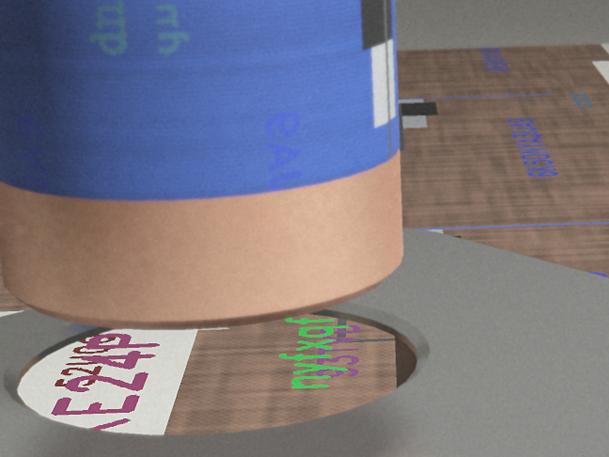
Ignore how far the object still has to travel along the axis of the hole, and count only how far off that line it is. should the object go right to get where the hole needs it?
yes

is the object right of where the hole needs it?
no

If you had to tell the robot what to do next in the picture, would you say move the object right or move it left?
I'd say move it right.

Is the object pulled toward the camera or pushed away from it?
pushed

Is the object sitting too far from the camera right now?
Yes
